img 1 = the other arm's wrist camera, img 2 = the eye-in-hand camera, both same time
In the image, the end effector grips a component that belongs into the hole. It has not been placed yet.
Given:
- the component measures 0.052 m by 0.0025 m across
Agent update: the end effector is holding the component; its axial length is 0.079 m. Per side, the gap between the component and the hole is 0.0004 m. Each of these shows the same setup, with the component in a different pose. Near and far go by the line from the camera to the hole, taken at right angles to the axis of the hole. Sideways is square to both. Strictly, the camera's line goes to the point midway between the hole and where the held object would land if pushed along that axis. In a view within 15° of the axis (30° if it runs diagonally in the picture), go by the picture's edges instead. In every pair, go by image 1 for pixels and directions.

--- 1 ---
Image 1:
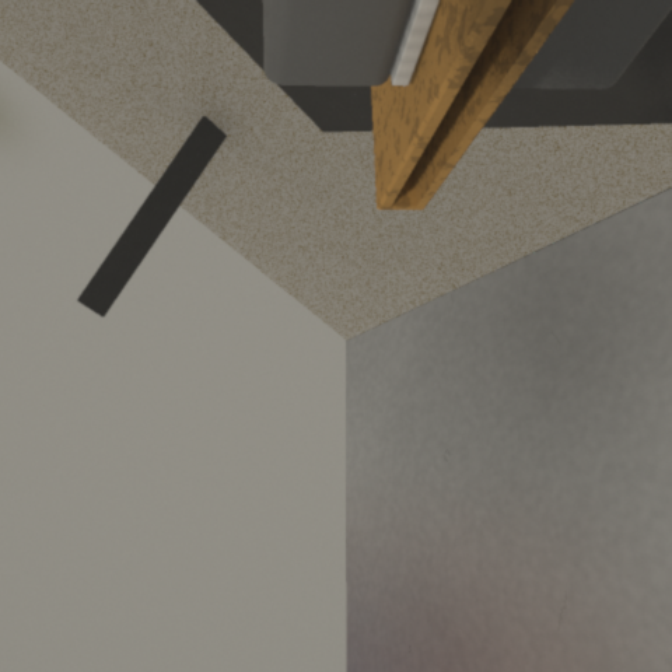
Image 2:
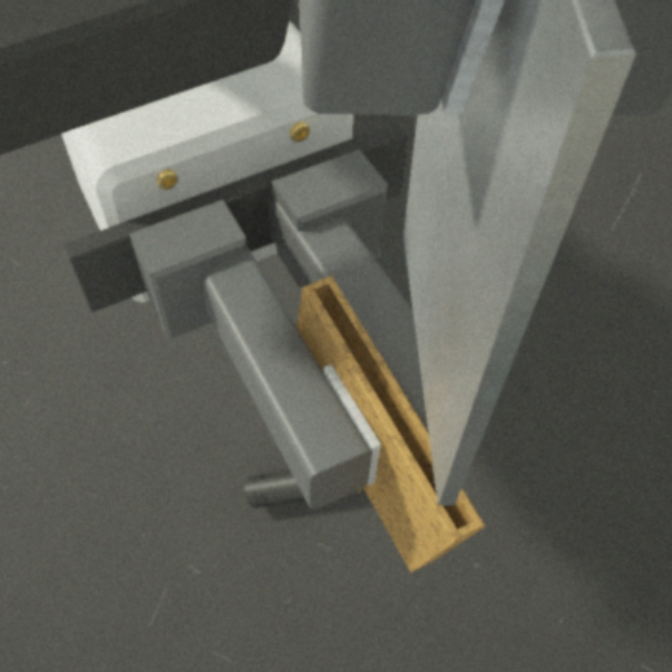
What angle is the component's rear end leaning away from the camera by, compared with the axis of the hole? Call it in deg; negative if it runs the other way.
-9

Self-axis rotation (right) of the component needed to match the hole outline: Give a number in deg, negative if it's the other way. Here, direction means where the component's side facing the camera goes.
-26

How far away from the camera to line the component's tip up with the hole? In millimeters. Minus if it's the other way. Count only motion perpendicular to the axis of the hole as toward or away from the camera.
-1.8

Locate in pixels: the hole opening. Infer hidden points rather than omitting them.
[469, 102]

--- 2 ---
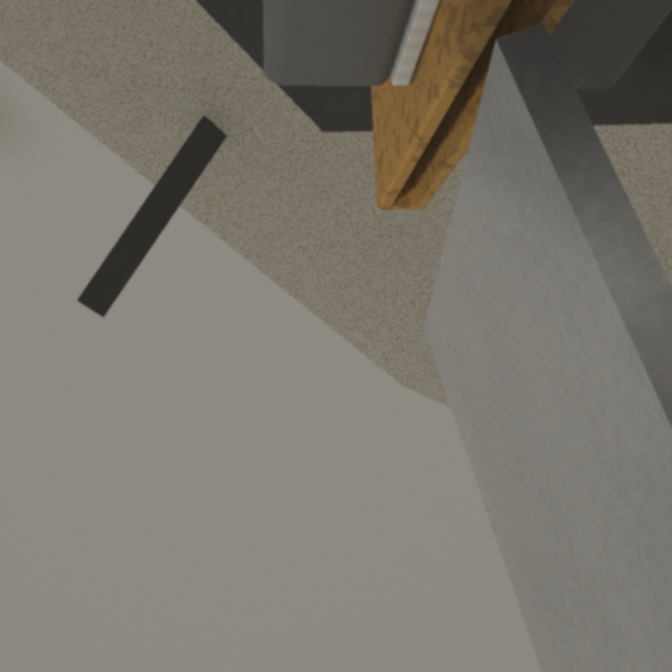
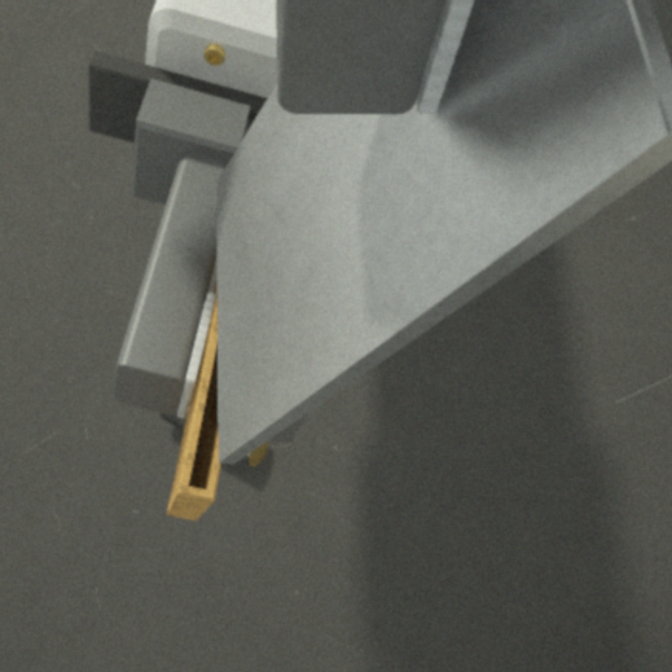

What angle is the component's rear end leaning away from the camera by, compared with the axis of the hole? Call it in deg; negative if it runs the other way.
-4

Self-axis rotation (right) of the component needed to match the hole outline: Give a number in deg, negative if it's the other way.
+10

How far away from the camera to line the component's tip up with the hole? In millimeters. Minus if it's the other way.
+1.6

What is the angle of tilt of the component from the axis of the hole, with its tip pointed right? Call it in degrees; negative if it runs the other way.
-15

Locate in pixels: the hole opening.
[469, 102]

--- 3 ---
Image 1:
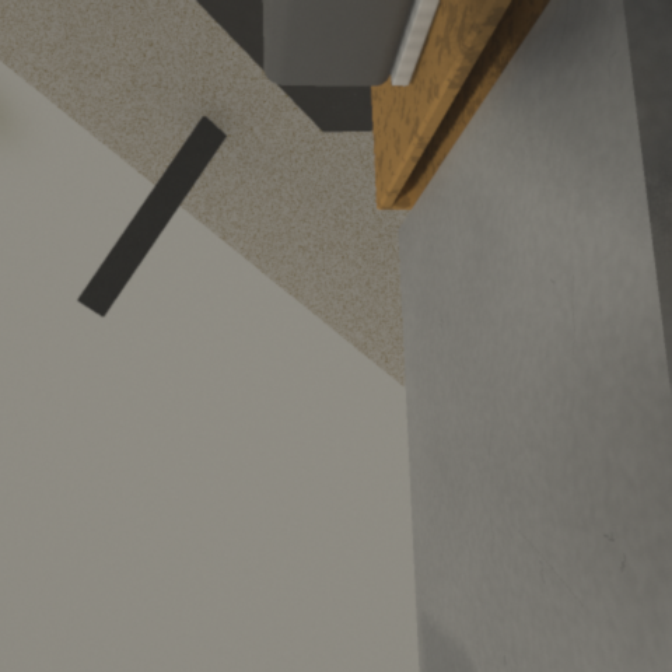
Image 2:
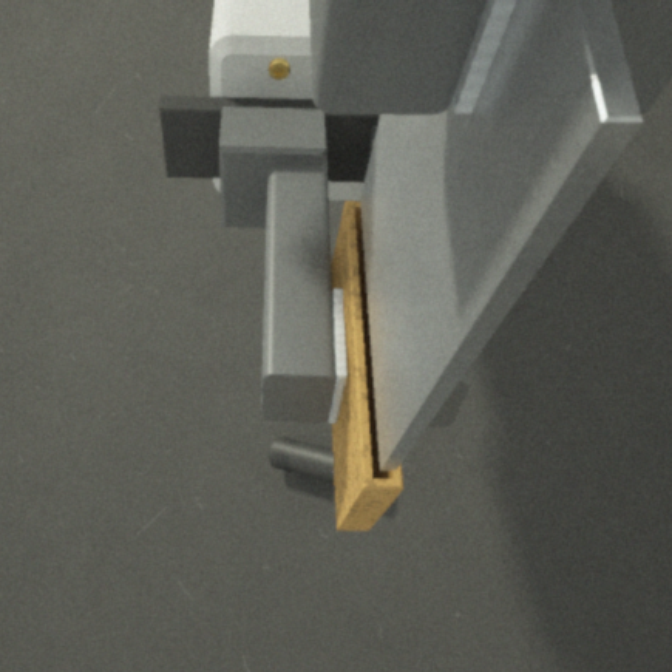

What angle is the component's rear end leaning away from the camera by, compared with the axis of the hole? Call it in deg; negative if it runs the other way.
0

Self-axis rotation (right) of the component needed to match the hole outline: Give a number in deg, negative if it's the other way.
0

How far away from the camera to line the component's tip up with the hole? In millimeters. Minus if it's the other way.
-0.1

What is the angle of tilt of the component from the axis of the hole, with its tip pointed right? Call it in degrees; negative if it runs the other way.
0

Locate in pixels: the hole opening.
[469, 102]

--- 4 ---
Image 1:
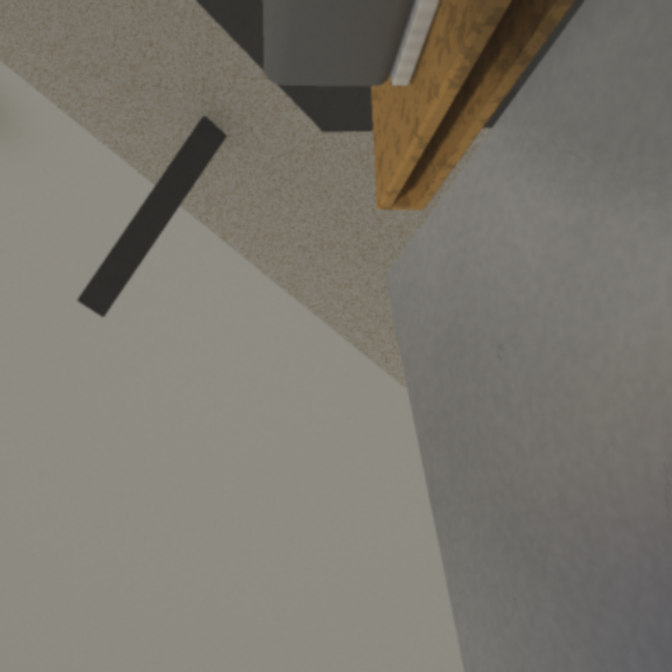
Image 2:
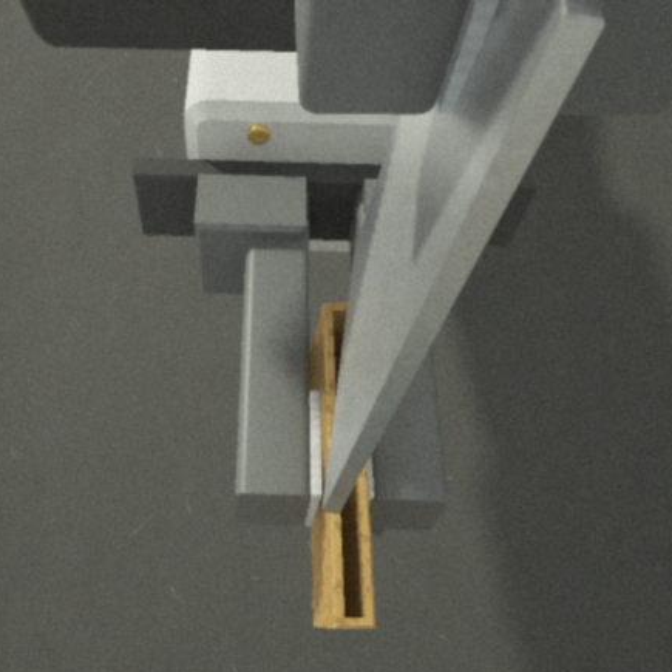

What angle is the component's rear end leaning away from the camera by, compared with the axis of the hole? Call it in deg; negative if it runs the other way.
-11

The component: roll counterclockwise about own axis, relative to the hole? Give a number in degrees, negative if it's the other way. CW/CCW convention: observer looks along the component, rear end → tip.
-11

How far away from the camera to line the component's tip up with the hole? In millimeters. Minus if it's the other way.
+12.1

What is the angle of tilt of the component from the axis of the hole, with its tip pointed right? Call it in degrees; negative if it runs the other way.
-10

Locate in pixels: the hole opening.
[469, 102]

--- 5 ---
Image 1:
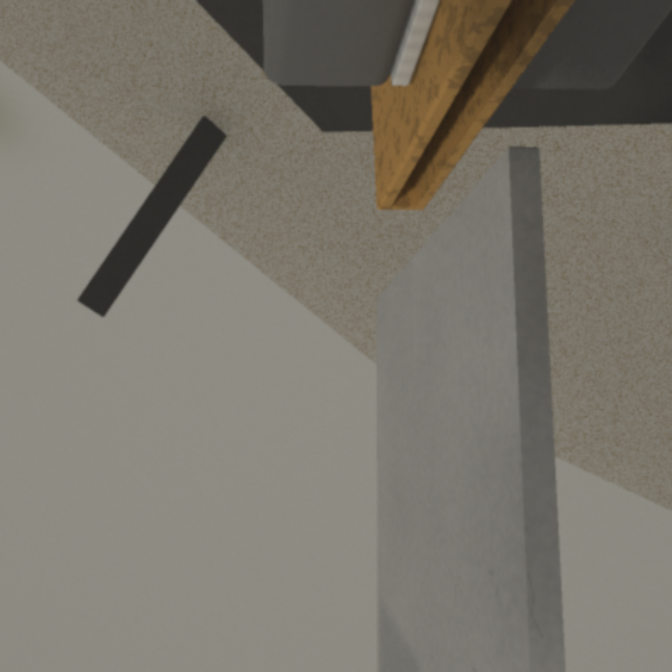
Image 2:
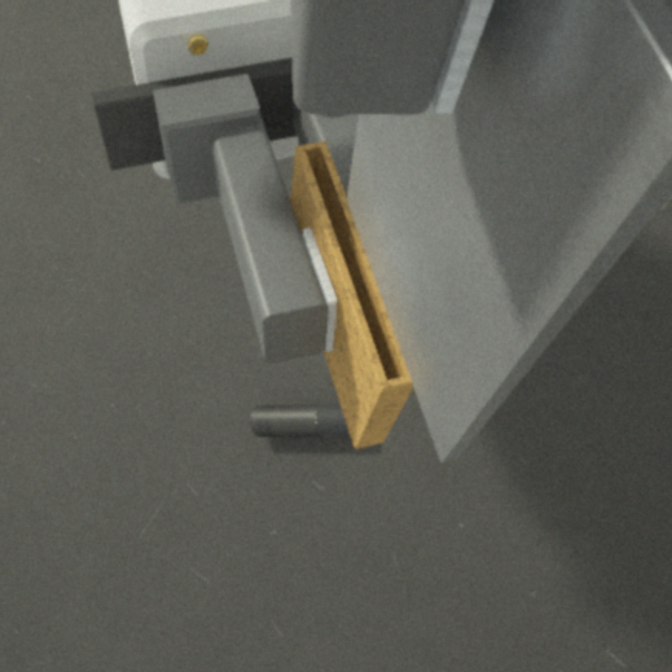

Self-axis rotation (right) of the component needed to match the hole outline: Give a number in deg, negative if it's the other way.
-1

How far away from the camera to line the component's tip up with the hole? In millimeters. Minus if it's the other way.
-18.4

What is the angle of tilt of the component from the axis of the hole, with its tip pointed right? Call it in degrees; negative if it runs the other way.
+2

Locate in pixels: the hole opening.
[469, 102]
